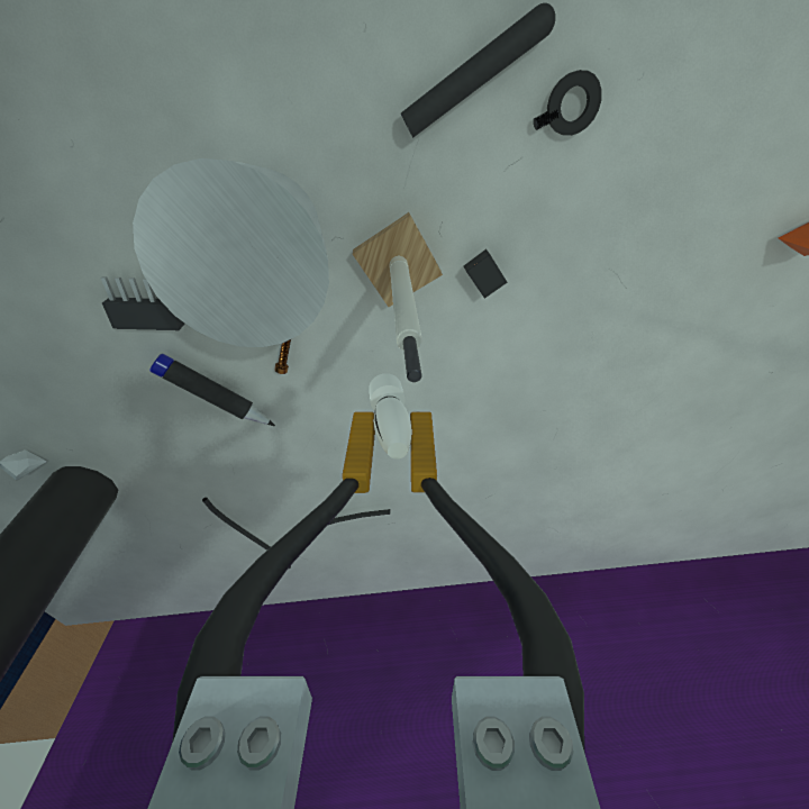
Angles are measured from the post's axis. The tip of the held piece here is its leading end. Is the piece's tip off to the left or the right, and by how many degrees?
The left, 5°
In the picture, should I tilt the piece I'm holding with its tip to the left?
No
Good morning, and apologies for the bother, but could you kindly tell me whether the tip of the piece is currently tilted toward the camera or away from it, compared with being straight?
Away
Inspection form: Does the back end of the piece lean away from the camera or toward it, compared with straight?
The back end leans 8° toward the camera.
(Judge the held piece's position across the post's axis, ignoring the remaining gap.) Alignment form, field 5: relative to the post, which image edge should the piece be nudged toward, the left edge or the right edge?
Right edge
